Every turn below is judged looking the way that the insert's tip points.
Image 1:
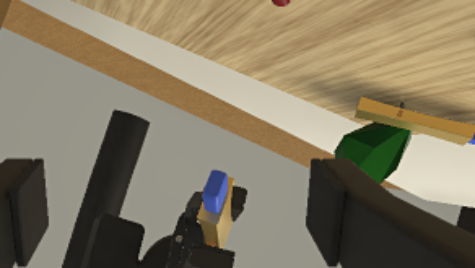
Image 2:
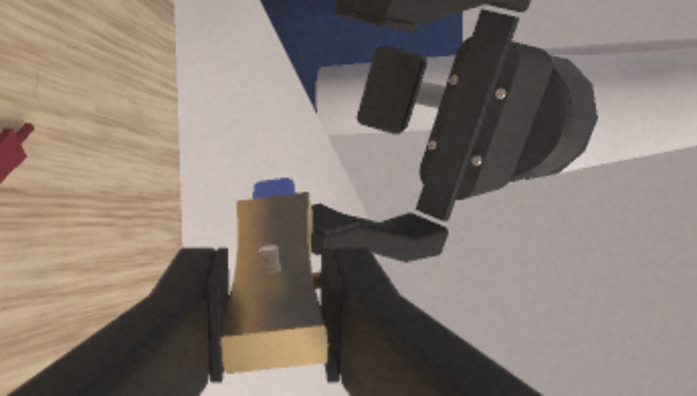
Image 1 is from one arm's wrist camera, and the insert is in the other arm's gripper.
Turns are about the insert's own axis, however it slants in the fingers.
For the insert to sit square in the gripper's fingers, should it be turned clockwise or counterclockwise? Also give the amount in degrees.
8 degrees clockwise
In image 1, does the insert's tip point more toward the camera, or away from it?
Toward
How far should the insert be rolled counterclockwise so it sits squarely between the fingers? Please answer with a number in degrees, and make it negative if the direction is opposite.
-8
